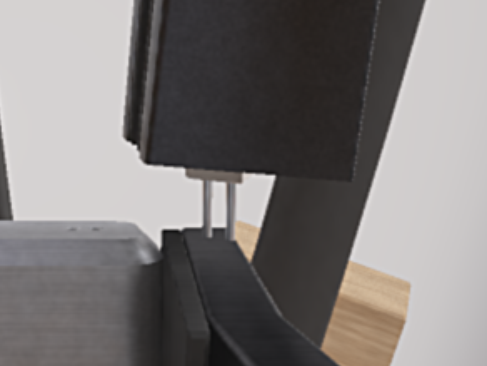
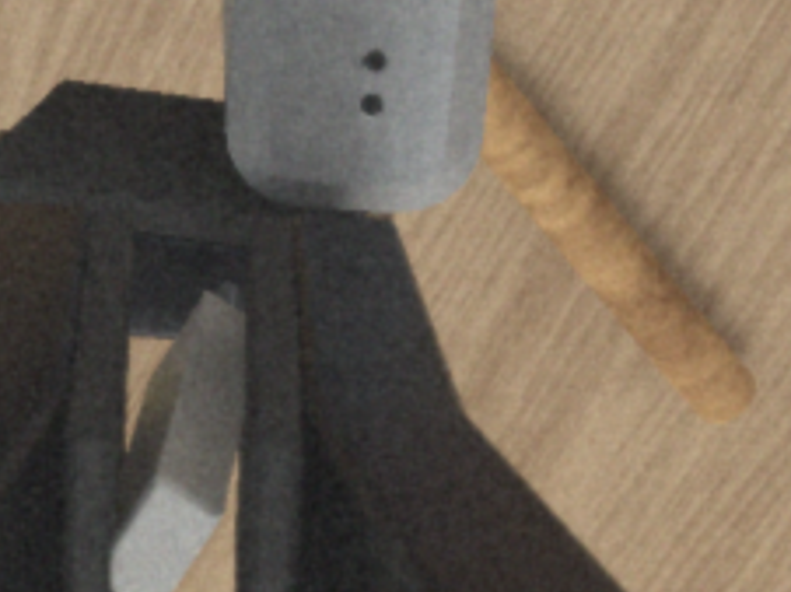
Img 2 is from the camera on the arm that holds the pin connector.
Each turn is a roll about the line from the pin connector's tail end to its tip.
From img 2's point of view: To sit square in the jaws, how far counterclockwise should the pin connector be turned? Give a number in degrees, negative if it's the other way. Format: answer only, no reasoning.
+29
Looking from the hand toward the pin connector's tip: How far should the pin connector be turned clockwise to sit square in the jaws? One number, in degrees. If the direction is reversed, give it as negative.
-29
